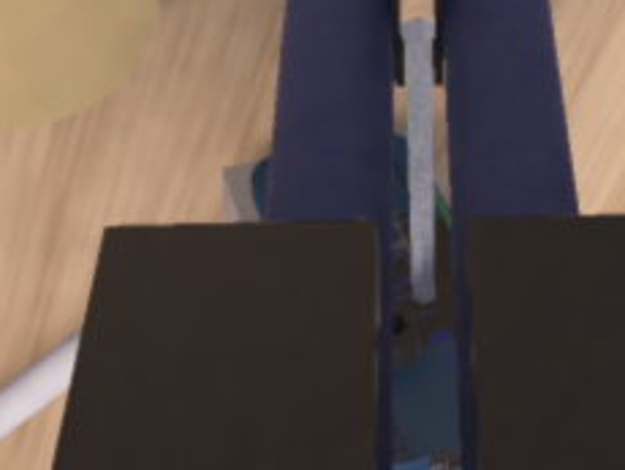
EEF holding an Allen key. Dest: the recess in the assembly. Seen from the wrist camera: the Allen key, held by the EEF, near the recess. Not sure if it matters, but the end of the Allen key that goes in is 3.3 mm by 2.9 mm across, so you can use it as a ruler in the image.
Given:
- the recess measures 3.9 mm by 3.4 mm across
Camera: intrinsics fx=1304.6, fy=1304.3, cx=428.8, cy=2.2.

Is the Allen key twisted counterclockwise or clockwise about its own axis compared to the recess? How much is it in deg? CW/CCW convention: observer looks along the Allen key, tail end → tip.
Hard to tell from this view: somewhere between 44° clockwise and 10° clockwise. A closer look or another angle would help.

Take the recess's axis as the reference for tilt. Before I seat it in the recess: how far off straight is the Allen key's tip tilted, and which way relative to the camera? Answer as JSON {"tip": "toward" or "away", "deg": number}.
{"tip": "away", "deg": 3}

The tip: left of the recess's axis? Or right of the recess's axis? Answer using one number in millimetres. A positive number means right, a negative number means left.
3.8

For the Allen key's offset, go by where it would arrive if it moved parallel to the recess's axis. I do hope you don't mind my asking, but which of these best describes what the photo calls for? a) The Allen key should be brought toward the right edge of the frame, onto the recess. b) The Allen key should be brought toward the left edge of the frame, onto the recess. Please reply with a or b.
b
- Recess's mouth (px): (393, 323)
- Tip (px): (423, 294)
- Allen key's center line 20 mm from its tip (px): (421, 194)
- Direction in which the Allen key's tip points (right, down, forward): [0.01, 0.77, 0.64]
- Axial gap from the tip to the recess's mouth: 6.7 mm
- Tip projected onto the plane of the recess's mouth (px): (421, 326)
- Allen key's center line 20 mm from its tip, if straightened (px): (431, 188)
